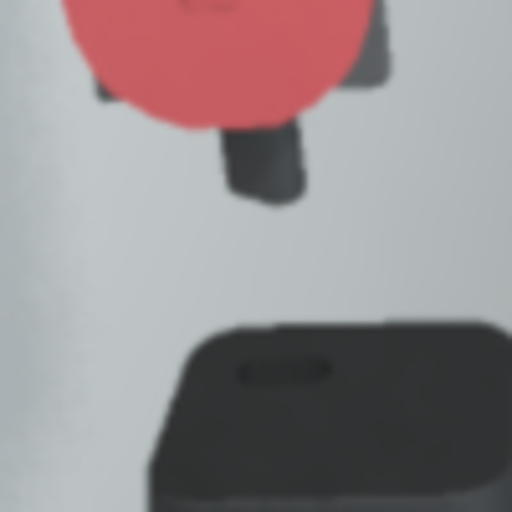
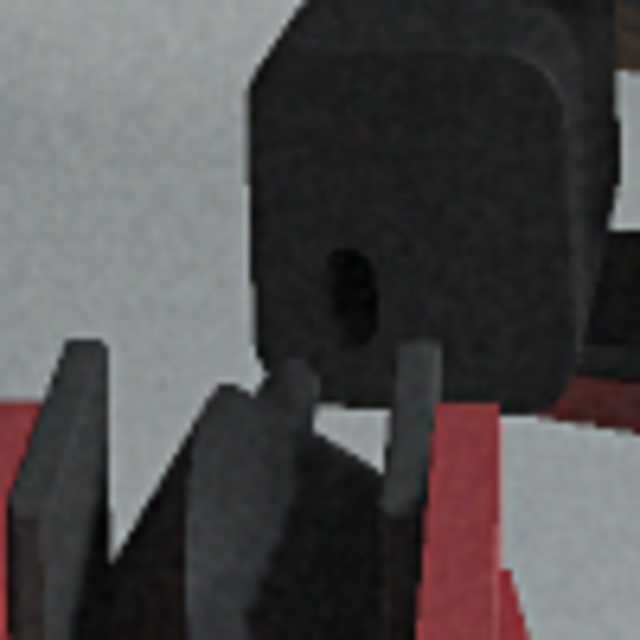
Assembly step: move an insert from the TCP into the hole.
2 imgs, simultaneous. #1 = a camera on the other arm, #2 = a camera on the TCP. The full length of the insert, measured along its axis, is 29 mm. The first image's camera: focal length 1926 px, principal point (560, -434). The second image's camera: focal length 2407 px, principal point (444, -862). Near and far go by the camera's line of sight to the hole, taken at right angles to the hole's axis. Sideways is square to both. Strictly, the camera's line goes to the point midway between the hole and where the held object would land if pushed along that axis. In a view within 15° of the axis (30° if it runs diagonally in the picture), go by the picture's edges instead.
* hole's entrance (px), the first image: (282, 370)
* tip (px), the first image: (266, 188)
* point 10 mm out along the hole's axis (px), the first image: (276, 226)
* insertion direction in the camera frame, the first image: [0.02, 0.99, 0.13]
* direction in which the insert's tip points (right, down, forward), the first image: [0.08, 0.96, 0.25]
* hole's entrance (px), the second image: (348, 298)
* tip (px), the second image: (280, 404)
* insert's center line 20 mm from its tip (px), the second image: (237, 627)
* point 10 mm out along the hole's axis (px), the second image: (313, 376)
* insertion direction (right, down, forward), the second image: [0.17, 0.02, 0.99]
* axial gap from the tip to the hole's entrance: 11.9 mm
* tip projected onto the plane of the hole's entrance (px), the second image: (324, 310)
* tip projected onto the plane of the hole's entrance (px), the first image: (274, 358)

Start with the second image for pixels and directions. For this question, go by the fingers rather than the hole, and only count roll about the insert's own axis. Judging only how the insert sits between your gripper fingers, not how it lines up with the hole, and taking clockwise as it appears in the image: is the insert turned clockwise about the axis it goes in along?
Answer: Yes

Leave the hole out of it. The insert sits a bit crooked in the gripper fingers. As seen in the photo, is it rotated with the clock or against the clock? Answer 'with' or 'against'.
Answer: with

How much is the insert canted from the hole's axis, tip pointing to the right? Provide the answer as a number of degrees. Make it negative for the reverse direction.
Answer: -8.0

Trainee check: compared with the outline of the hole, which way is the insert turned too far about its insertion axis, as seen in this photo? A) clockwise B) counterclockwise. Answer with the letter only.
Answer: A

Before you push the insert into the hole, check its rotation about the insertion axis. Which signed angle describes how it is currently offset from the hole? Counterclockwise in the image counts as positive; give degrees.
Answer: -32.3°

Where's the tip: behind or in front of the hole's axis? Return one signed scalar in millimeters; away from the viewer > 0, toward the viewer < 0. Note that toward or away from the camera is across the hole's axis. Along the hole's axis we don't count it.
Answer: 1.4

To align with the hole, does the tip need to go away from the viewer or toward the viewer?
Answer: toward

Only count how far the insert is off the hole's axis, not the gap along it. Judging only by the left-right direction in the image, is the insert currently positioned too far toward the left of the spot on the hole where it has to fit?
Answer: Yes

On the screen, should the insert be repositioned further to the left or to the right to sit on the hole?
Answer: It should be repositioned further to the right.

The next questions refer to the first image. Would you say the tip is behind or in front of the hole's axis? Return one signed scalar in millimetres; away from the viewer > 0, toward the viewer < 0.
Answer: 1.7
